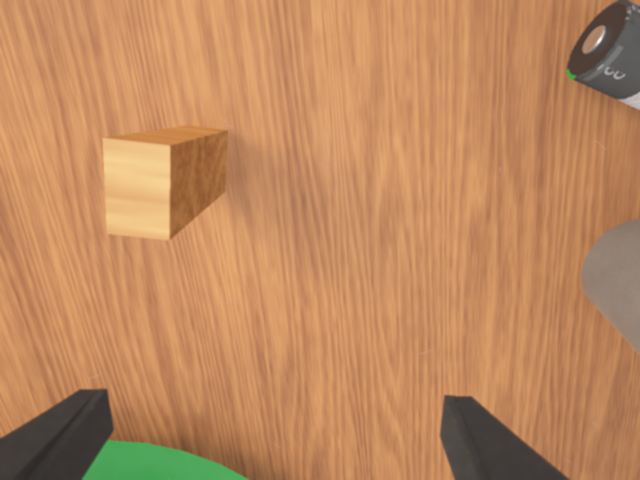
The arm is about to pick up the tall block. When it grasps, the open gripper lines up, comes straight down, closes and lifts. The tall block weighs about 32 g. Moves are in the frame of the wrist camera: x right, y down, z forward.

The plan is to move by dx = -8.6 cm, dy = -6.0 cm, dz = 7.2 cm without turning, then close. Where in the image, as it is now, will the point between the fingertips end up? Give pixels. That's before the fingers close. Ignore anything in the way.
(77, 186)

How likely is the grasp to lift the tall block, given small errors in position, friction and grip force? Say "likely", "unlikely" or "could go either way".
unlikely

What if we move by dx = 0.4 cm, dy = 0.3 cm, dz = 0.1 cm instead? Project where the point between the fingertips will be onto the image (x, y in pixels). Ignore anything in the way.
(295, 423)

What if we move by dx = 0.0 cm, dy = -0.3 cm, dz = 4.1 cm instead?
(289, 348)

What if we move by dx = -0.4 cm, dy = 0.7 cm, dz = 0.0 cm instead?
(259, 442)
